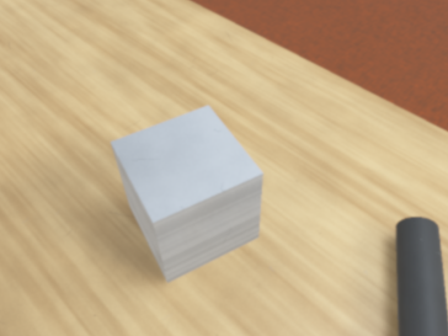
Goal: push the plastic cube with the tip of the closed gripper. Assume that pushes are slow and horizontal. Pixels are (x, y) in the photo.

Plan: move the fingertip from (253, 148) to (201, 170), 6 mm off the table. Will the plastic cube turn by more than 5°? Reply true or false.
true

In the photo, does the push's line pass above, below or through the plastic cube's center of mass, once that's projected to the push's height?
Above it
